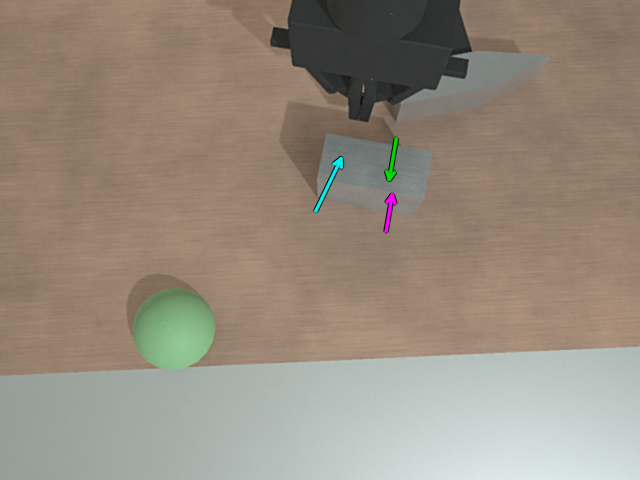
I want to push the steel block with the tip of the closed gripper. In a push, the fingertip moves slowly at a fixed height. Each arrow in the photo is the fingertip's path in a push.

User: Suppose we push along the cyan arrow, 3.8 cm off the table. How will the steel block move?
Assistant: It slides, and turns clockwise by about 30° (seen from above).
